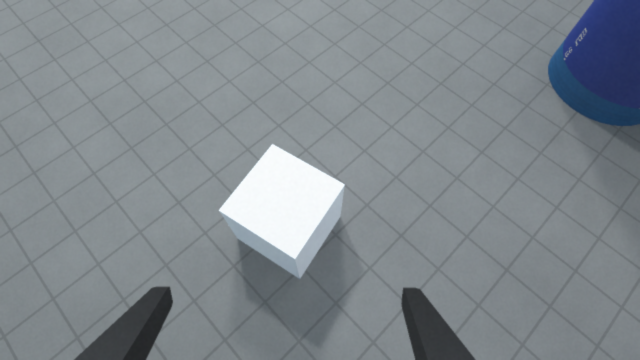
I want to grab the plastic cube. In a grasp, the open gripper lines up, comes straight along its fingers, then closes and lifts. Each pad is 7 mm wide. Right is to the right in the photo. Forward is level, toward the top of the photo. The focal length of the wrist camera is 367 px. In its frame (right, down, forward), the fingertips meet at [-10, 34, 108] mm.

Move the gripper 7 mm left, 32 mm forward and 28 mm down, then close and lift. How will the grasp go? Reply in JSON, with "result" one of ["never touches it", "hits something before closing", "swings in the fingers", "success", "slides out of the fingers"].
{"result": "success"}

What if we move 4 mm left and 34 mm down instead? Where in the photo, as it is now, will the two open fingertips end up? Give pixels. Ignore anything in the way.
[194, 309] and [374, 310]

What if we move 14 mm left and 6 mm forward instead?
[129, 274] and [354, 275]

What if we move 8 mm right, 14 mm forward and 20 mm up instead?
[184, 225] and [443, 226]

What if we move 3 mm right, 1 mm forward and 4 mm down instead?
[187, 292] and [409, 293]

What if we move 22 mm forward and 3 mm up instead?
[181, 219] and [396, 220]
